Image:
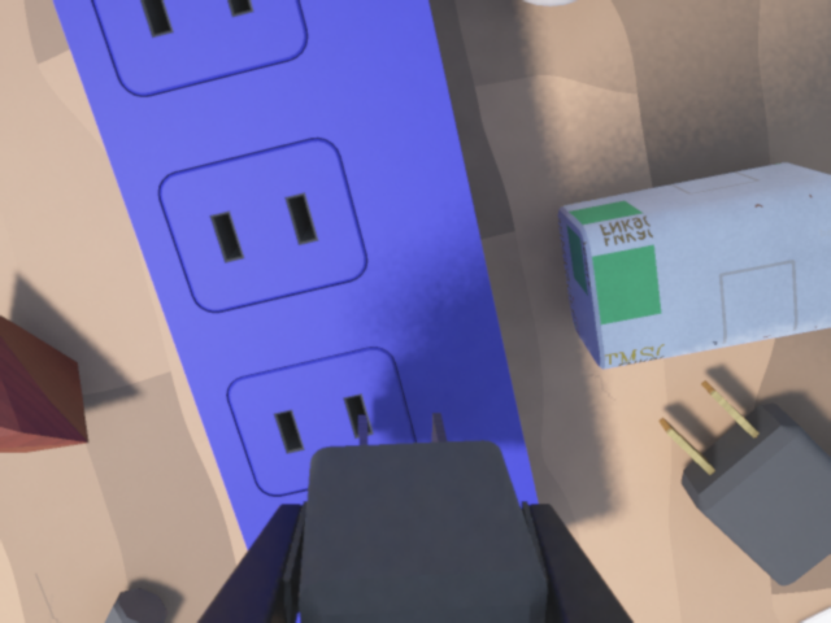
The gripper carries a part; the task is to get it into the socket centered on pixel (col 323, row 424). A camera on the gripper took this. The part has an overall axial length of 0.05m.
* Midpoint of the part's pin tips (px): (399, 429)
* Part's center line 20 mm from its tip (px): (407, 496)
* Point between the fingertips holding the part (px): (415, 526)
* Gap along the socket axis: 3.9 mm
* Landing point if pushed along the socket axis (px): (399, 419)
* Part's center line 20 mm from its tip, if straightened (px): (399, 488)
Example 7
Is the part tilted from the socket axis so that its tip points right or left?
Left
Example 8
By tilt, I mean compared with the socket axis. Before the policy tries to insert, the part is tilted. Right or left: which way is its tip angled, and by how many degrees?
Left, 4 degrees
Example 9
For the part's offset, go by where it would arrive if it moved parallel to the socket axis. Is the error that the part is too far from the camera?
No
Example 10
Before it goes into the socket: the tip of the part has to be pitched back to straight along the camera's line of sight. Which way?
Away from the lens
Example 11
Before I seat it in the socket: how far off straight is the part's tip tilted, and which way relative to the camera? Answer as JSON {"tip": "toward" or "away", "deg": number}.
{"tip": "toward", "deg": 3}
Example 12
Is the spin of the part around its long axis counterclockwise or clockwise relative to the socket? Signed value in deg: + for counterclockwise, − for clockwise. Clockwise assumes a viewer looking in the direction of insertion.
-13
